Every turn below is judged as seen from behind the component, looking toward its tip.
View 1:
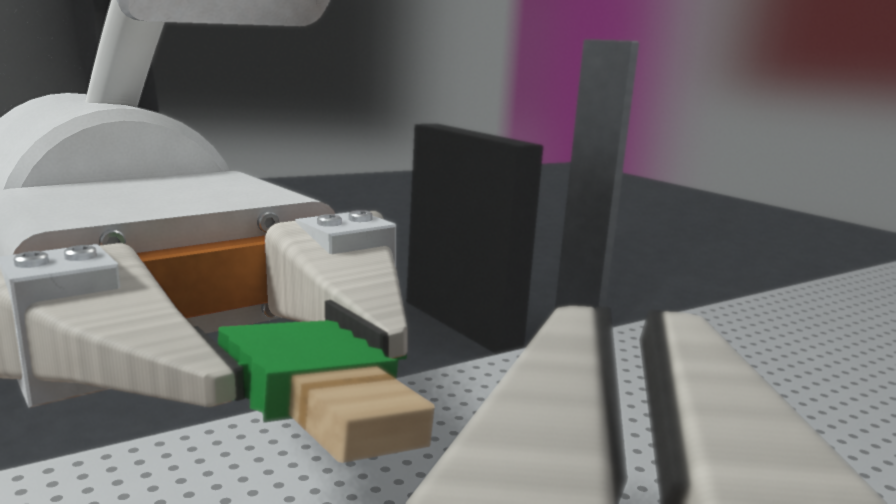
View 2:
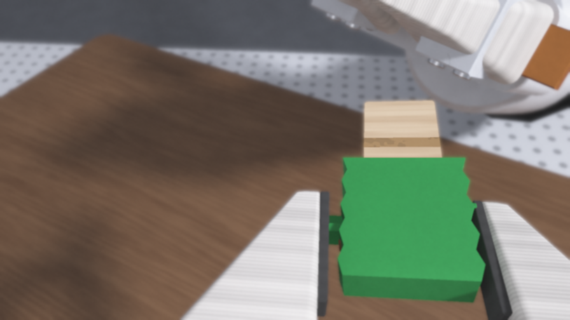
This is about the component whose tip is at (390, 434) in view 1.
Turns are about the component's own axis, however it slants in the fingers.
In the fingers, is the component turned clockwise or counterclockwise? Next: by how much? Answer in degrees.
Counterclockwise, 8°
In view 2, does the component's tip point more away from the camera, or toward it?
Away
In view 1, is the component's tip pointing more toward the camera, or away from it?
Toward
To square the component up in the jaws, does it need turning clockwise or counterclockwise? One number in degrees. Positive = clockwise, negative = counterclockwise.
8
